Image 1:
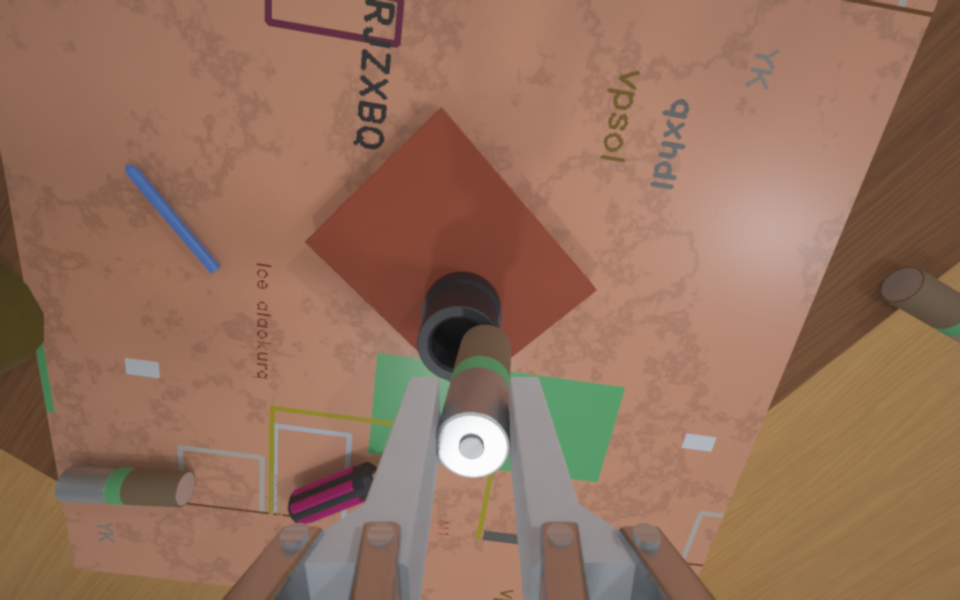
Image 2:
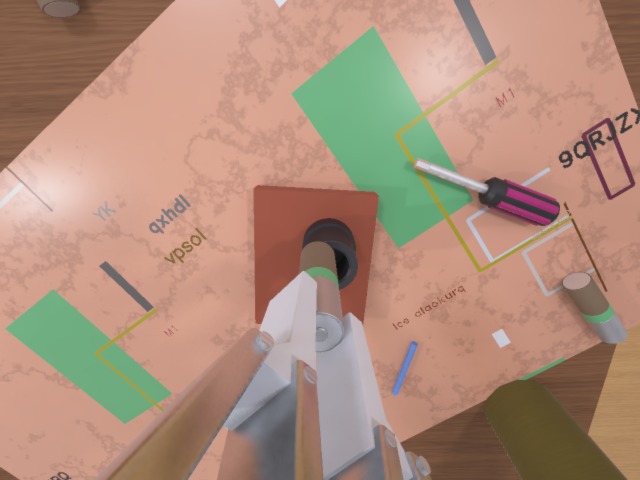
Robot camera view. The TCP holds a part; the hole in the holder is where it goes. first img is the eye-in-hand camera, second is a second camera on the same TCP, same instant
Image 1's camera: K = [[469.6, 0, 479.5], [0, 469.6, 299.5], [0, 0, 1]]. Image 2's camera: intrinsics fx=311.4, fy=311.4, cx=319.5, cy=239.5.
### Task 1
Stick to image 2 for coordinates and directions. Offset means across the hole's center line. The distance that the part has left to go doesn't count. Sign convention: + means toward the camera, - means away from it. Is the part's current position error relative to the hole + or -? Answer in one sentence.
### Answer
The error is +.
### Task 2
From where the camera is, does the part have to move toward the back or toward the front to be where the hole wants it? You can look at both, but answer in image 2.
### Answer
back
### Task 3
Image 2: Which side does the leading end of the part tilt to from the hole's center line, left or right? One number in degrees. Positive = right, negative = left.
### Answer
-0.7
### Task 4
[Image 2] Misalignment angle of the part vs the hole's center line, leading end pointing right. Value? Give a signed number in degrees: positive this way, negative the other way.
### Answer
-0.7
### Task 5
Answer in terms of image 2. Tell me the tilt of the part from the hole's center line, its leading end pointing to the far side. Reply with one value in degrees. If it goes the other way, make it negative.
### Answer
-4.6
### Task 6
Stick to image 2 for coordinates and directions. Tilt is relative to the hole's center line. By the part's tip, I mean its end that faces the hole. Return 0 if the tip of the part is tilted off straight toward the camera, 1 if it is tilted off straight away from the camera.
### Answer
0
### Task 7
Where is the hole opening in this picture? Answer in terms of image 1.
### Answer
(458, 345)
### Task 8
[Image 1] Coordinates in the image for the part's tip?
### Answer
(485, 348)
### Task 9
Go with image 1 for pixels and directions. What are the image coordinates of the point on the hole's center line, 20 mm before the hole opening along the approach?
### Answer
(456, 367)
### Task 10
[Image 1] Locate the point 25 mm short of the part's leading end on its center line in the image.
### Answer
(482, 374)
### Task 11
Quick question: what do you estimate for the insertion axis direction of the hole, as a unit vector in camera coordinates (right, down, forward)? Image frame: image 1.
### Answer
[0.00, -0.33, 0.94]
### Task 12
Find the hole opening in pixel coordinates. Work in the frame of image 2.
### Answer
(330, 267)
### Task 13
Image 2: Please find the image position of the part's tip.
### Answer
(317, 256)
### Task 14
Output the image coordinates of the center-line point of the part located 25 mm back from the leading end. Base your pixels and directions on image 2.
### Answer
(318, 277)
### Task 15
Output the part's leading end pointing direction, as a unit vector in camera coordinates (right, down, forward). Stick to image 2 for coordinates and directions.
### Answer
[-0.02, -0.41, 0.91]
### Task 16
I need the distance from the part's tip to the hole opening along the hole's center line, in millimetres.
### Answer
2.2
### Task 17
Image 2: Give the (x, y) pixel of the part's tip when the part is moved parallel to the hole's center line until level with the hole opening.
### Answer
(317, 255)
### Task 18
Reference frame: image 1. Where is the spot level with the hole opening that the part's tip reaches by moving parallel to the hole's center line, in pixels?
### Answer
(485, 345)
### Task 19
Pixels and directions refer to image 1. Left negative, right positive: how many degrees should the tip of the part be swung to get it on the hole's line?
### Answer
-4.0°
